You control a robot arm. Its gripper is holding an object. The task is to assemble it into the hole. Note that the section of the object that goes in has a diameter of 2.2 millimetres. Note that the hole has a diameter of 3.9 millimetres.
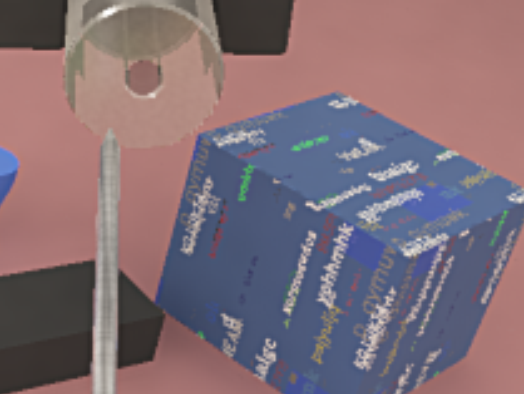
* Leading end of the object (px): (110, 129)
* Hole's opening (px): (143, 79)
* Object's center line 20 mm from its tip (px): (106, 269)
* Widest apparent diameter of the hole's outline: 37 px
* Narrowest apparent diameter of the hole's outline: 34 px
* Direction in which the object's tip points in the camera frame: [0.04, -0.74, 0.67]
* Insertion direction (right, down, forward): [0.02, -0.57, 0.82]
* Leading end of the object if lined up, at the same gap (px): (145, 103)

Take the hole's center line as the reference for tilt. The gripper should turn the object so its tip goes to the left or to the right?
So the tip goes to the left.

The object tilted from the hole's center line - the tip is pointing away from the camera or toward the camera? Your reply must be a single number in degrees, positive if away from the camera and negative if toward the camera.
-12.9

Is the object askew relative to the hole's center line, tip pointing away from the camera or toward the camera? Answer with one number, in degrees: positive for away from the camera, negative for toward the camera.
-12.9

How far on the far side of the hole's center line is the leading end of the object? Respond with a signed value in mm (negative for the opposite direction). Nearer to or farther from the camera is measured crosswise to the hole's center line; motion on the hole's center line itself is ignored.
3

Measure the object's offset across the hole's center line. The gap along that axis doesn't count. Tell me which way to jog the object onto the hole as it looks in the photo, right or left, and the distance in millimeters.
Right, 4 millimeters

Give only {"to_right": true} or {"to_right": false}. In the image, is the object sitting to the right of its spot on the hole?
{"to_right": false}
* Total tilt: 13.0°
